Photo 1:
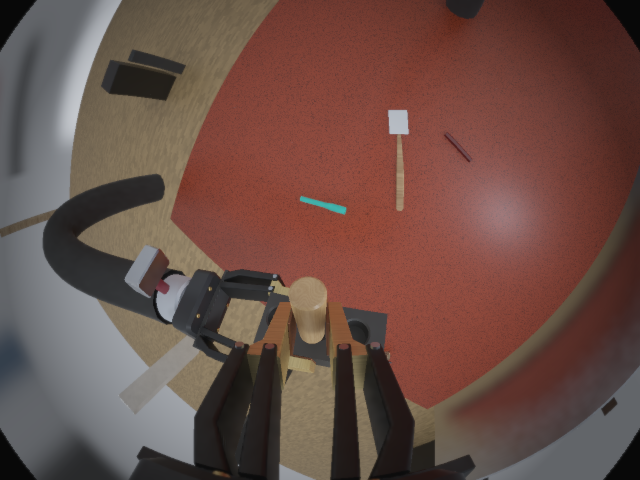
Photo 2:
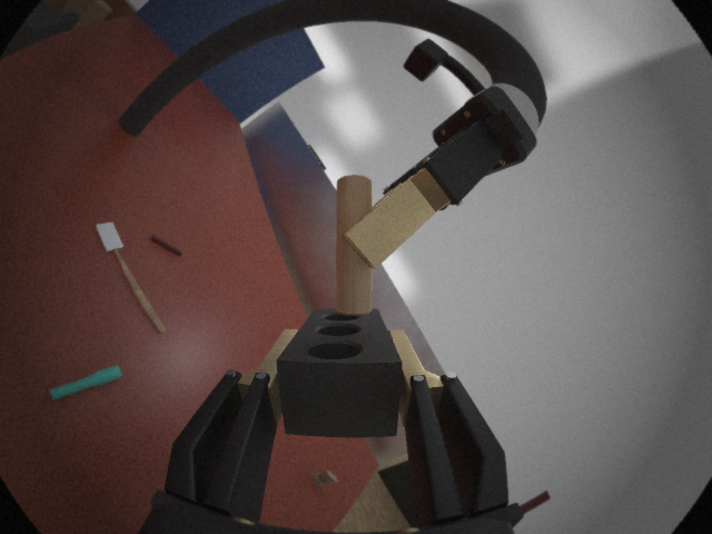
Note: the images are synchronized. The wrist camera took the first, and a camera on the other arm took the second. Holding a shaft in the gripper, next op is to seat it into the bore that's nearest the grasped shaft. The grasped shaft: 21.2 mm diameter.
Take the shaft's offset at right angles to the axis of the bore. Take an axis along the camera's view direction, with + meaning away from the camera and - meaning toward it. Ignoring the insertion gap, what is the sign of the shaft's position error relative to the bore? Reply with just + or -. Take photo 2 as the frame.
-

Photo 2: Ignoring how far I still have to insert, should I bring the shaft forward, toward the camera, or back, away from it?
I should bring it back.

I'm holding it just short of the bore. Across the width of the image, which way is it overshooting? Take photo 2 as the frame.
To the right.

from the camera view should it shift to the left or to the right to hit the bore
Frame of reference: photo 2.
to the left
